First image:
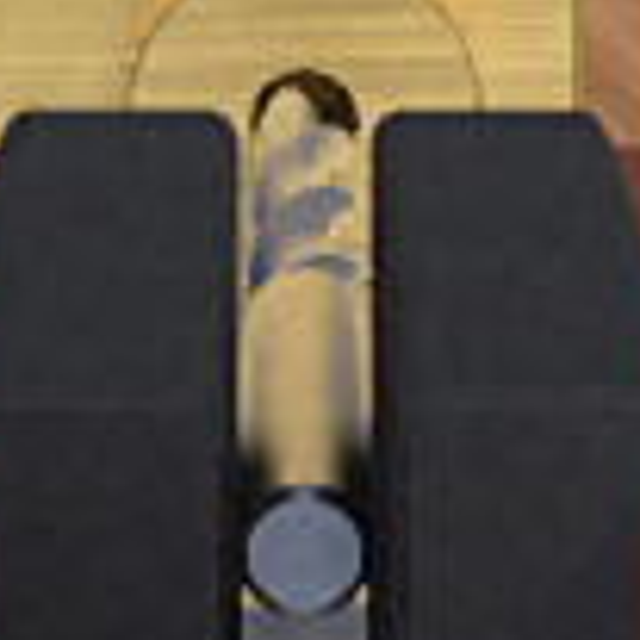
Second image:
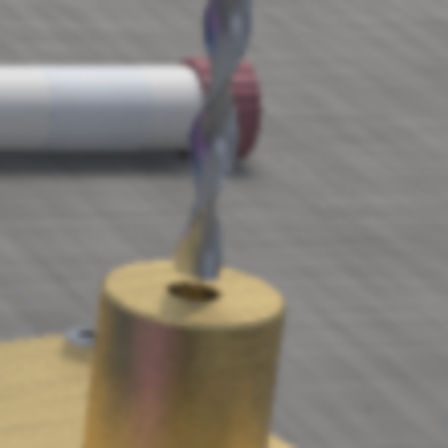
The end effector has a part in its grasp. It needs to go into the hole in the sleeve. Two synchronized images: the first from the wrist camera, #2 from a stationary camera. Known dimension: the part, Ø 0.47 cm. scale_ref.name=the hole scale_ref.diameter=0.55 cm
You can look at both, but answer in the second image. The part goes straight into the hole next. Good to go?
Yes. It's lined up and straight, so push it straight in.
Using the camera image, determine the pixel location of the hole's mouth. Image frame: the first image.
[304, 123]
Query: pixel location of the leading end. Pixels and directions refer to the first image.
[304, 130]
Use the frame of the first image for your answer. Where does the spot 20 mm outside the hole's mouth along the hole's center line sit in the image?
[304, 221]
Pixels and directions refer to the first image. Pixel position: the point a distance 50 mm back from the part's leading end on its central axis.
[304, 435]
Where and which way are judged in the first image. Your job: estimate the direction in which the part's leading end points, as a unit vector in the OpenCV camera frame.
[0.00, -0.25, 0.97]
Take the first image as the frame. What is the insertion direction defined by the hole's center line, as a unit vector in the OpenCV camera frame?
[0.00, -0.25, 0.97]
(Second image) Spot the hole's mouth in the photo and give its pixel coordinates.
[193, 291]
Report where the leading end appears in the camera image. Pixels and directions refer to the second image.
[195, 275]
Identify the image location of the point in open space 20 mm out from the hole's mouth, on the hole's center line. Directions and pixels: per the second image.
[218, 93]
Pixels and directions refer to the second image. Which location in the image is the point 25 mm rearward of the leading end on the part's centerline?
[227, 25]
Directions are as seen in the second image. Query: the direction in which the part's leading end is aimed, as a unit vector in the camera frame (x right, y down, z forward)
[-0.10, 0.95, 0.30]
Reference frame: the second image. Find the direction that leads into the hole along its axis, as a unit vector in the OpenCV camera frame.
[-0.10, 0.95, 0.30]
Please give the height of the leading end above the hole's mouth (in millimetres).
1.7 mm
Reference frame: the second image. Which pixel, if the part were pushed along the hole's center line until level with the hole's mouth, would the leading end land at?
[193, 291]
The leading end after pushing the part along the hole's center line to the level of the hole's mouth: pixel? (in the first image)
[304, 123]
